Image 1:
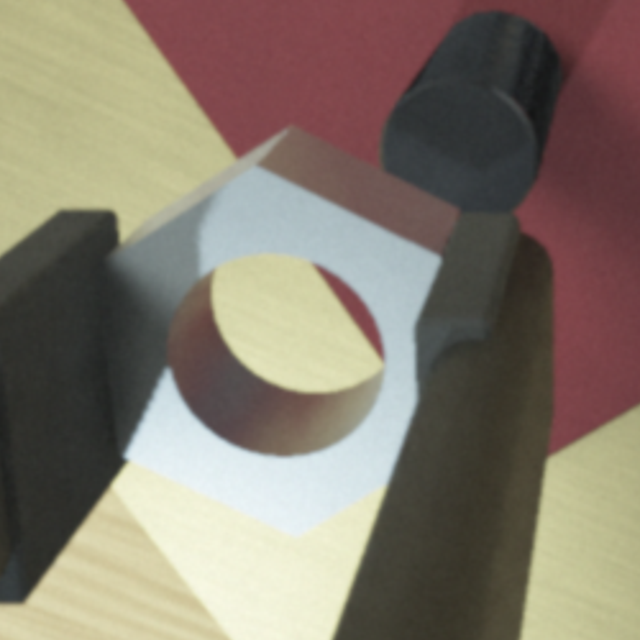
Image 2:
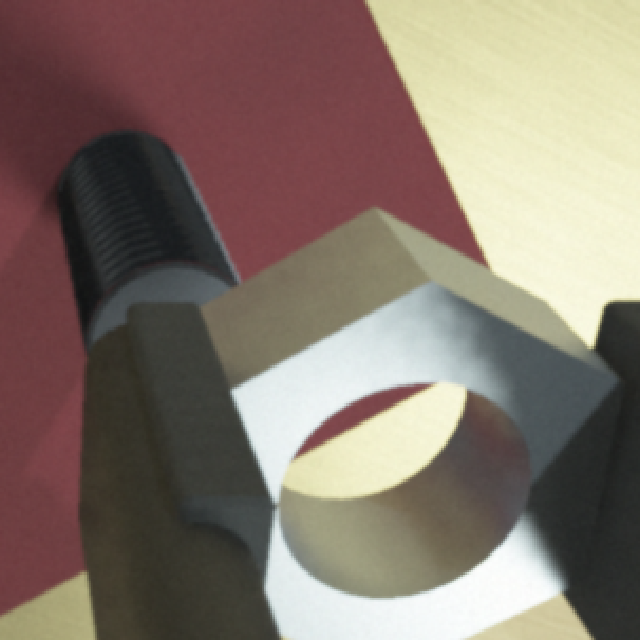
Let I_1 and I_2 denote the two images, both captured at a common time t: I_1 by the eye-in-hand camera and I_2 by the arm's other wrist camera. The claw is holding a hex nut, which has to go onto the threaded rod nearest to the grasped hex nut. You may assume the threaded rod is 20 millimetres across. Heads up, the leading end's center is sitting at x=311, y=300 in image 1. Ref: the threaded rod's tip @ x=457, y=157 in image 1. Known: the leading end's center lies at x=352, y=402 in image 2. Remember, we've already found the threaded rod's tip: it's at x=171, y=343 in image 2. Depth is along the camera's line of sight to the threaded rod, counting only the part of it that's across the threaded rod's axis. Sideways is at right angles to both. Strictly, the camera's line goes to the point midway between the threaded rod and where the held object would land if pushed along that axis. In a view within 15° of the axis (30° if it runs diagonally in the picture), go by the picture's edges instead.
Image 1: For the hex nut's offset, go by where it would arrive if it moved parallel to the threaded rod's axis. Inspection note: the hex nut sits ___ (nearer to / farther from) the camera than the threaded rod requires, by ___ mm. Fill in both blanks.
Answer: Farther from, 12.8 mm
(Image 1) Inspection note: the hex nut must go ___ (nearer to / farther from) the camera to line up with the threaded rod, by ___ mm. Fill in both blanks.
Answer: Nearer to, 12.8 mm
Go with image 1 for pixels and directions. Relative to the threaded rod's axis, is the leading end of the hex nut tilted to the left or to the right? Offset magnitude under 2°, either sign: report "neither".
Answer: neither
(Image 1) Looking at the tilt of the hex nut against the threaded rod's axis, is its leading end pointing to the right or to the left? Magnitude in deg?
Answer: 0°
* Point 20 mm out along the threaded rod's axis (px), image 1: x=437, y=200
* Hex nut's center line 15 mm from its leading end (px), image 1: x=281, y=350
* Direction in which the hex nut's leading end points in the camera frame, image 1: [0.00, -0.30, 0.95]
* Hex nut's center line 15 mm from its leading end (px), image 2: x=396, y=484
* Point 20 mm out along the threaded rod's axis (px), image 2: x=198, y=425
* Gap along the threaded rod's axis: 30.8 mm
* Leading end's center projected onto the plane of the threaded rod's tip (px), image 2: x=283, y=277
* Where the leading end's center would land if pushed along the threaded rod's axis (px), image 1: x=361, y=219
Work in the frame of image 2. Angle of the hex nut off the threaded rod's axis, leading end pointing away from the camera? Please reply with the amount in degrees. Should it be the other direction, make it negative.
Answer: 0
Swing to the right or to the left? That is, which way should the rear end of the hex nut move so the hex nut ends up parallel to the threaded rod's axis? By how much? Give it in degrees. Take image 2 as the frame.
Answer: 0°
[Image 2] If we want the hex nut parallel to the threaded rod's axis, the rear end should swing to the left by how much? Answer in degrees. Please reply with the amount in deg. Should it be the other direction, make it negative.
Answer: 0
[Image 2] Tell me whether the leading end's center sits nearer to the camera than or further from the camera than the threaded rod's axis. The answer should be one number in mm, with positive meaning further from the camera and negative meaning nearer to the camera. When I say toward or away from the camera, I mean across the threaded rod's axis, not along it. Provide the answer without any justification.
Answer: -1.8
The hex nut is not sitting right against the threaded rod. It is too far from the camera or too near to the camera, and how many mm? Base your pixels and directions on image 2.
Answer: Too near to the camera, by 1.8 mm.
